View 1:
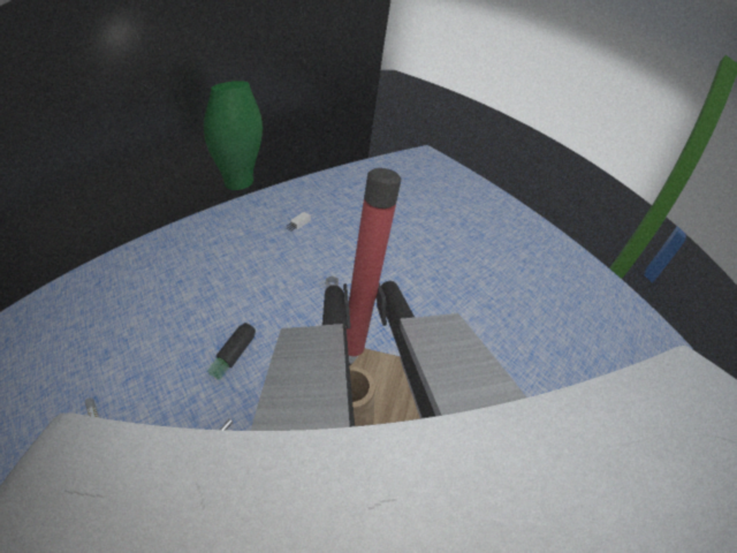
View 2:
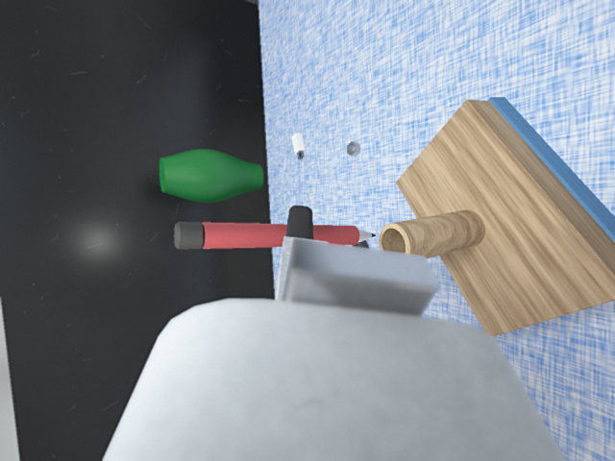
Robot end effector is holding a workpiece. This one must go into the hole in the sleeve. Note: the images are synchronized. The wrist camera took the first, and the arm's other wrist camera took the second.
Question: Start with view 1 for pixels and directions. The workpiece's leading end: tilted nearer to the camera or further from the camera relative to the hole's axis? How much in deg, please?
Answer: nearer, 3 deg

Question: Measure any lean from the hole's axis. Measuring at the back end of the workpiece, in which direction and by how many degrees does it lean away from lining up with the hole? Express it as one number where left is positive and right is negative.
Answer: -9°

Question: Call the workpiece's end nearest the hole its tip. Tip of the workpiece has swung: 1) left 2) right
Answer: 1

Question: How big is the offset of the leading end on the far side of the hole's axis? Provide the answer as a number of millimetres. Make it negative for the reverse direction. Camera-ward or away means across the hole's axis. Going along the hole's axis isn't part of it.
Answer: +9.5

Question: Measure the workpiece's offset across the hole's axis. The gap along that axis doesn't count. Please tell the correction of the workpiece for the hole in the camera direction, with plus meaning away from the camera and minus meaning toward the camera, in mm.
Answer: -9.5 mm
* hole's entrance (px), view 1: (351, 385)
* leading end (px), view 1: (350, 364)
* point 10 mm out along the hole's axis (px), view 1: (350, 376)
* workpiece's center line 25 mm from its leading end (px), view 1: (355, 334)
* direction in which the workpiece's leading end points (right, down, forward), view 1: [-0.14, 0.75, 0.65]
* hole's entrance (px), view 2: (393, 244)
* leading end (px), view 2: (375, 235)
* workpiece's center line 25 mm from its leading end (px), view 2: (338, 235)
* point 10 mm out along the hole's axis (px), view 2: (378, 247)
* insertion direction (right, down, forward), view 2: [0.88, -0.14, 0.45]
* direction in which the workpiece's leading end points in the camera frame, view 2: [0.87, 0.01, 0.50]
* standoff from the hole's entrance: 5.2 mm
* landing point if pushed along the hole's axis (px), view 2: (382, 233)
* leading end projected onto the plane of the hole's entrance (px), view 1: (350, 369)
